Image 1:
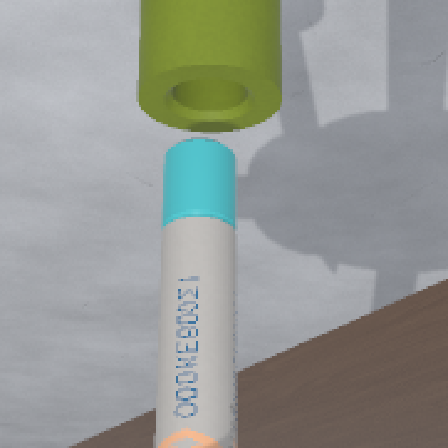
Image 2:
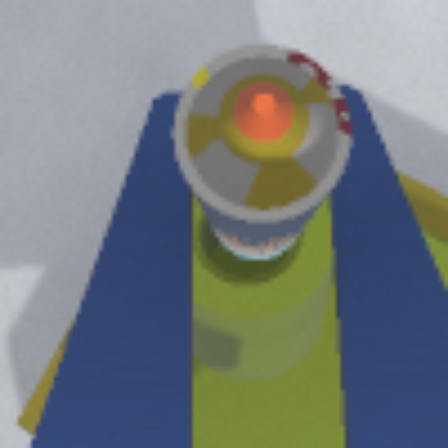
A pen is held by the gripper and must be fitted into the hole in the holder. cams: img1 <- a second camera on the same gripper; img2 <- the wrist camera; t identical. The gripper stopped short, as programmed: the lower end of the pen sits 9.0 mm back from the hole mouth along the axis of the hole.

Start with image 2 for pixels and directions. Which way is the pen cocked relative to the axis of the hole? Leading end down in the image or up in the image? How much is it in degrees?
Up, 9°
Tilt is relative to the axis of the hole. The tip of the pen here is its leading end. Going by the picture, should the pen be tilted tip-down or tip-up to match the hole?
tip-down
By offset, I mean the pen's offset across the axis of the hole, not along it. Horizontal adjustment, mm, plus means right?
-1.4 mm
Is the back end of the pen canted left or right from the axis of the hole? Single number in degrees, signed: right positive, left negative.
0
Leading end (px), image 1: (200, 154)
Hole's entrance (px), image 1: (209, 100)
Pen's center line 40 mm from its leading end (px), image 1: (196, 404)
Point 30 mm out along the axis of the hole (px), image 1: (207, 288)
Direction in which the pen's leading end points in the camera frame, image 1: [0.01, -0.90, 0.43]
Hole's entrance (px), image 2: (246, 228)
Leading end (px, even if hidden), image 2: (257, 213)
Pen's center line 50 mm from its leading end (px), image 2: (258, 191)
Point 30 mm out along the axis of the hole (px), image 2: (243, 176)
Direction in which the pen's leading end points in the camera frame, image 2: [-0.01, 0.03, 1.00]
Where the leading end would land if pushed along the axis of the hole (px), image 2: (257, 228)
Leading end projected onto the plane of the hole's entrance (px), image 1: (200, 100)
